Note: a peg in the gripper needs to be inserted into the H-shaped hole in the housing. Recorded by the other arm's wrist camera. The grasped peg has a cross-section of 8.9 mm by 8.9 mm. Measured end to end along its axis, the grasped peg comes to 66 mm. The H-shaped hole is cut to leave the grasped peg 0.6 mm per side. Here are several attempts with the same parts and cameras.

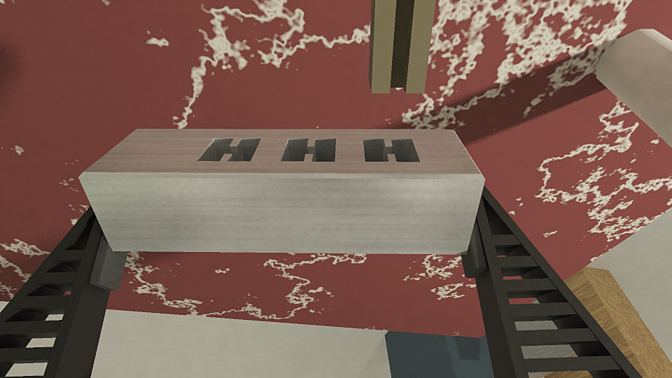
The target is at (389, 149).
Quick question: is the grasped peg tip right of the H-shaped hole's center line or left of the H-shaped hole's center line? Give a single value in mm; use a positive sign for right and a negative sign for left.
-0.1
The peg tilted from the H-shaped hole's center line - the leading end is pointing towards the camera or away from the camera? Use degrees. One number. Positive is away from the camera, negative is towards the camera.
0
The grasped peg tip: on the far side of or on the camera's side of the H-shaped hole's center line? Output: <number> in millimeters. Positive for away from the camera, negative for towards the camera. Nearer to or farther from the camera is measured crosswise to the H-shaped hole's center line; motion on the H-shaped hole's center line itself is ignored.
0.5

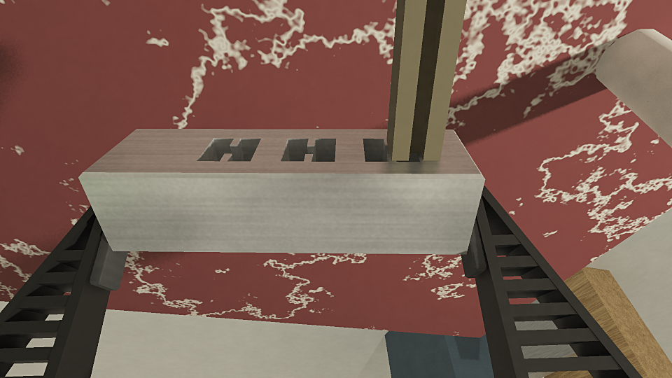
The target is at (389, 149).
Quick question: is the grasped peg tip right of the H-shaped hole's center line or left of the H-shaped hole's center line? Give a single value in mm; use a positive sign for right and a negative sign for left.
4.3
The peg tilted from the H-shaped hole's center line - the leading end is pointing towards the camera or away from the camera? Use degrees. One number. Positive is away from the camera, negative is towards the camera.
0

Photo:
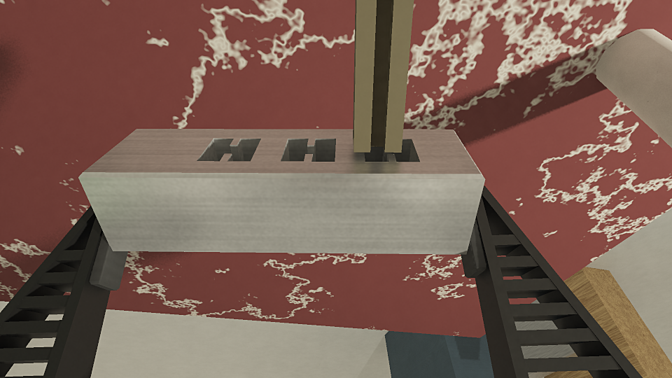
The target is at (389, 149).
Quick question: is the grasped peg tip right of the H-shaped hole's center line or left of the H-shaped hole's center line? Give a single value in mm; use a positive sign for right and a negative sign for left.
-2.8
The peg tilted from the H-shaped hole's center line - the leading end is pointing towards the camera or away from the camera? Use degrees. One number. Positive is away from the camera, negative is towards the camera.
-6
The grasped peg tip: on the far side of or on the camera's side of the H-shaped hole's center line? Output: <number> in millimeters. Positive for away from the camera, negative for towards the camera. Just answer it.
0.7

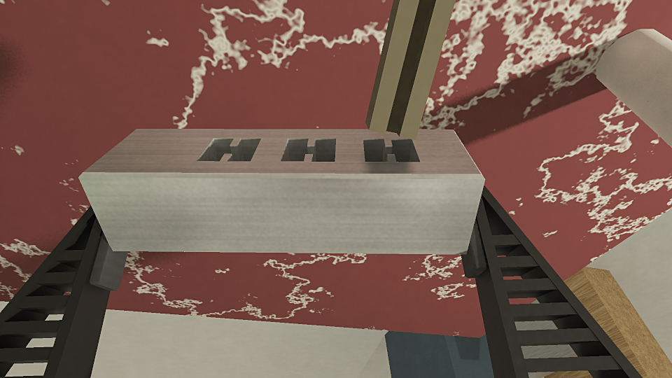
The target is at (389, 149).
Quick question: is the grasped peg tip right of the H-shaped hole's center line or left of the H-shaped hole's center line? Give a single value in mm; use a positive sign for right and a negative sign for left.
-0.4
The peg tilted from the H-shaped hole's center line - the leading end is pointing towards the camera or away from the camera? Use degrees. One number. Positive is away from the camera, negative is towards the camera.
-14
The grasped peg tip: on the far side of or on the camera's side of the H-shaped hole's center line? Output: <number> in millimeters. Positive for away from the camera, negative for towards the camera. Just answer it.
1.7

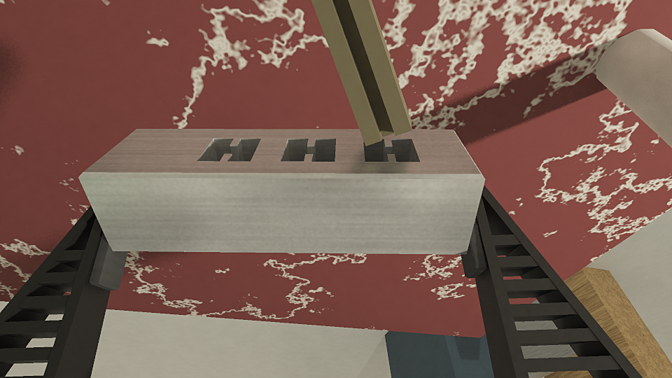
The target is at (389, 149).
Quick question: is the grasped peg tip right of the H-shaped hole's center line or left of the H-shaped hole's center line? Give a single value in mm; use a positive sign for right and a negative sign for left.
-0.3
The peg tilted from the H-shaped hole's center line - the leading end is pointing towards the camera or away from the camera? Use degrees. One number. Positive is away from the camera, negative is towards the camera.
-12
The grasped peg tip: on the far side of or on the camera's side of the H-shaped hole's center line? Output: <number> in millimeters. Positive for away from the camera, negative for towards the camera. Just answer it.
1.5

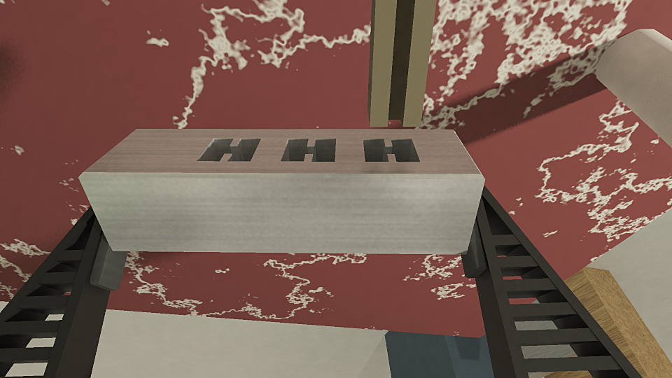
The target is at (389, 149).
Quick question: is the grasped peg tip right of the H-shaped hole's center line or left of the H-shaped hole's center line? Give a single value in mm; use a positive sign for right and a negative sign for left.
0.0
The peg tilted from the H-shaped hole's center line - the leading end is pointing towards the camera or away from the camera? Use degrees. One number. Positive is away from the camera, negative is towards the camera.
0
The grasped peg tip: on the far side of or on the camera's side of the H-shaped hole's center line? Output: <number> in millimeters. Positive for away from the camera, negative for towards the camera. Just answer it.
0.0

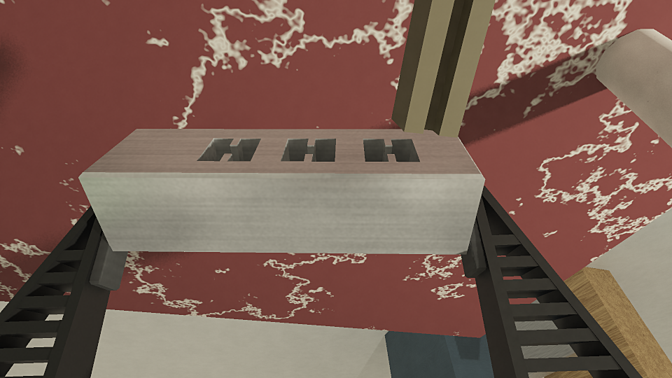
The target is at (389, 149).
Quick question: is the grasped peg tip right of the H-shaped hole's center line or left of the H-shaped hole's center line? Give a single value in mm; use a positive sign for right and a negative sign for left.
5.4
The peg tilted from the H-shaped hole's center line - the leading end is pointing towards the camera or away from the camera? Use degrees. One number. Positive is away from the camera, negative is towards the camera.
-10
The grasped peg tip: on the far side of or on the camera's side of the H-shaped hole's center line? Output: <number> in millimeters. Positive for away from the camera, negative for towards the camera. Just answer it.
-5.6

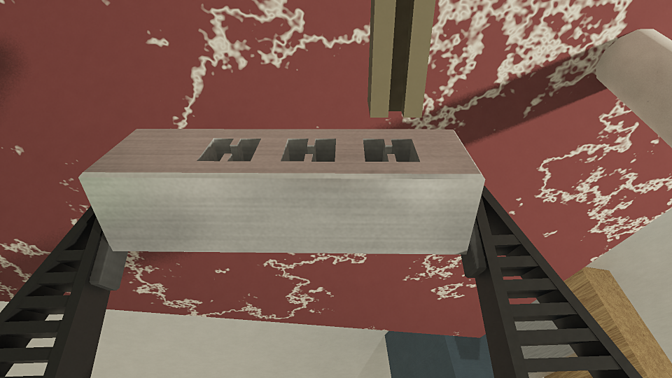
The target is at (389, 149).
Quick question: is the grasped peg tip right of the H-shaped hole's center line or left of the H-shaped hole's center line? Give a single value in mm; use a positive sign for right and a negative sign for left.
0.0
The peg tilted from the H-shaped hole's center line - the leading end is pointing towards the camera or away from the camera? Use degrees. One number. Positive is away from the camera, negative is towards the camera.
-1
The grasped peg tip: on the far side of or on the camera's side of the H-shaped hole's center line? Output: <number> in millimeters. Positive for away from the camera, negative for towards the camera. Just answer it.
0.0
